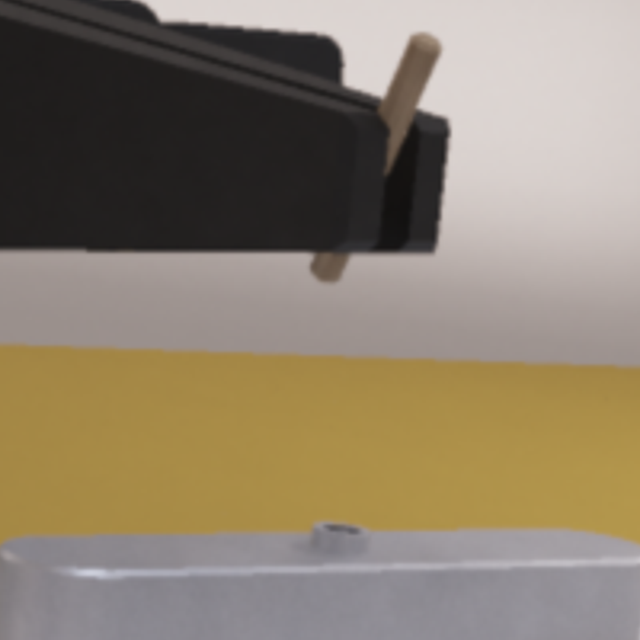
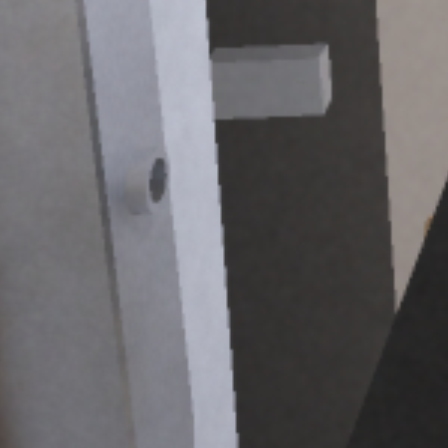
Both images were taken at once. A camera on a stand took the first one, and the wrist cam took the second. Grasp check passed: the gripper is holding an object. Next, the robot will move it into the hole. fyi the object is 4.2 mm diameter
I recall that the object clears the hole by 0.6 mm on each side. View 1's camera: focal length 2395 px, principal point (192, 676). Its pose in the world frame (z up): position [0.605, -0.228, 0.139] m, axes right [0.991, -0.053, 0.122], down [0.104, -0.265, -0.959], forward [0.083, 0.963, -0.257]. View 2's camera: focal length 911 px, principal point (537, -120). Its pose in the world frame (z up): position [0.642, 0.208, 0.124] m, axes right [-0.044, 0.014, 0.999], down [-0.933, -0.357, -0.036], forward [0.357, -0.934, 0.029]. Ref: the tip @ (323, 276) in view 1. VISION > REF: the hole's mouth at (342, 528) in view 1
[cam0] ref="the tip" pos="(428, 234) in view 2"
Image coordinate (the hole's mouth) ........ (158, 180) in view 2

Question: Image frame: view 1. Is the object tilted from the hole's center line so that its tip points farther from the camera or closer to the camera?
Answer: Farther
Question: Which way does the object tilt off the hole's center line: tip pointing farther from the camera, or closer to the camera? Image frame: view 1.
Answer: Farther
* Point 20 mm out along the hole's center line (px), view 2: (316, 173)
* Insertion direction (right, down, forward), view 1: [-0.12, 0.96, 0.26]
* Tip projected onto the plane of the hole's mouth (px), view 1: (288, 533)
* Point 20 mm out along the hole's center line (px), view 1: (363, 381)
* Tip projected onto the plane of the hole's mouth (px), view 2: (172, 247)
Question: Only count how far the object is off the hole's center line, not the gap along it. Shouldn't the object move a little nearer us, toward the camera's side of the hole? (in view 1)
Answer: No
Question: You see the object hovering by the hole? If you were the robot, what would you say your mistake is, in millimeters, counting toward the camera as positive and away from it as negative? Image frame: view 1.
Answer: +8.1 mm
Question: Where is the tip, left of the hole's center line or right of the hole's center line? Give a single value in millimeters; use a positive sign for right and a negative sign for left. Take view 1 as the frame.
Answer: -7.0
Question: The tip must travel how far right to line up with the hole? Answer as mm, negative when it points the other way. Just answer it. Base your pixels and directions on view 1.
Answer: 7.0
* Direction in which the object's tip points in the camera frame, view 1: [-0.32, 0.71, 0.63]
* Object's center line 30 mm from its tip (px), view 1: (413, 73)
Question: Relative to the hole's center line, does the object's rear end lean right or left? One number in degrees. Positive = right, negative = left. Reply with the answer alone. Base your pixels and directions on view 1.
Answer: 15
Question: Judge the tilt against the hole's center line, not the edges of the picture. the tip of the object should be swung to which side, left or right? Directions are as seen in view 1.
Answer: right
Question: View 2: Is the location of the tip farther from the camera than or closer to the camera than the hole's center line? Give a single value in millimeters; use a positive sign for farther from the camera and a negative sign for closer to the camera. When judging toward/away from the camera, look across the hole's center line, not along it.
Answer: 6.9
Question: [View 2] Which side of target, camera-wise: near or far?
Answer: Far.
